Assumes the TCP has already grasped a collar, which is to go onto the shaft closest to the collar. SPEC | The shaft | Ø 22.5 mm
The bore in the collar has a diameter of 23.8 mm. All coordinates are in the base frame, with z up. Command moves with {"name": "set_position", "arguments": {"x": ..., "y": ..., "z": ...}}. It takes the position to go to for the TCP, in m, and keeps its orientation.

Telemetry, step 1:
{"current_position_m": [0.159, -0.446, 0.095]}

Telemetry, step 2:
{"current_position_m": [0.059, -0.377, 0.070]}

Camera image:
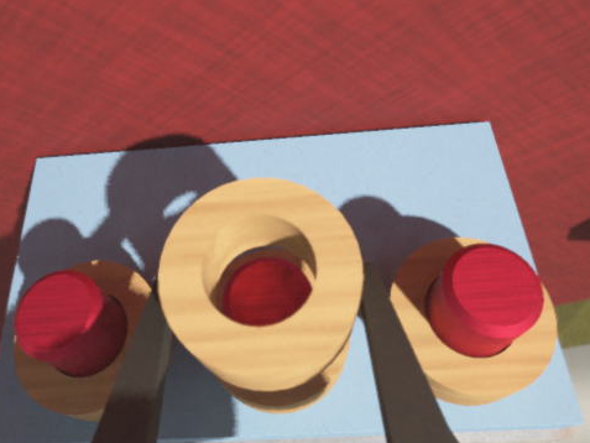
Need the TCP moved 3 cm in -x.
{"name": "set_position", "arguments": {"x": 0.029, "y": -0.377, "z": 0.070}}

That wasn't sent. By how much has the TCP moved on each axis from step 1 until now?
[-0.100, 0.069, -0.025]
